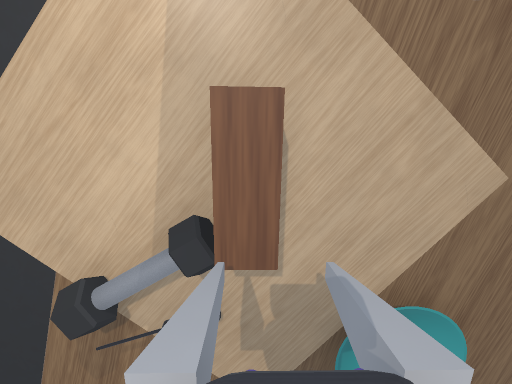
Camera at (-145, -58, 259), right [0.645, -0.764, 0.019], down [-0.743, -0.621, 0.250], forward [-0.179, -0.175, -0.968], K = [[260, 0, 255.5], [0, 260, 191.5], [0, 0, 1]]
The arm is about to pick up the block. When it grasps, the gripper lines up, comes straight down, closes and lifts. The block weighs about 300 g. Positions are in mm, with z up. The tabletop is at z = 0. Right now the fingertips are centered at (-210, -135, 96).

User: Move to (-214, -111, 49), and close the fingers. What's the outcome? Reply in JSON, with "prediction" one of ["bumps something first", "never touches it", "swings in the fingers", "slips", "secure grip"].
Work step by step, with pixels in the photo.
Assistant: Open fingertips: (206, 227) and (288, 227)
Their height above the table: 49 mm
Way in: clear.
The fingers overlap it by 25 mm from their tips.
Width at the pads: 49 mm
Once gripped, the pads press on it head-on.
Weight: about 300 g
Center of mass: (247, 176), 43 mm horizontally from the middle of where it's gripped
The pads can hold that.
Answer: {"prediction": "secure grip"}

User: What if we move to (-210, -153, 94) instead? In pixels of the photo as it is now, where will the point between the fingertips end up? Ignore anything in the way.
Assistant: (294, 282)

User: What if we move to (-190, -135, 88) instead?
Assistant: (292, 244)

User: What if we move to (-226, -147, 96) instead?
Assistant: (273, 295)

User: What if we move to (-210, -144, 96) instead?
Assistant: (285, 277)
